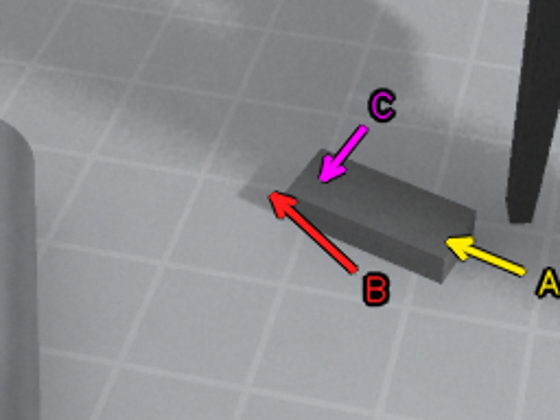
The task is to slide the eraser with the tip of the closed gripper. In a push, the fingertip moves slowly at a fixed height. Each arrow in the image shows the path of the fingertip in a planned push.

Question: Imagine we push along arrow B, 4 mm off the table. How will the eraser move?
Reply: It slides, and turns clockwise by about 10° (seen from above).
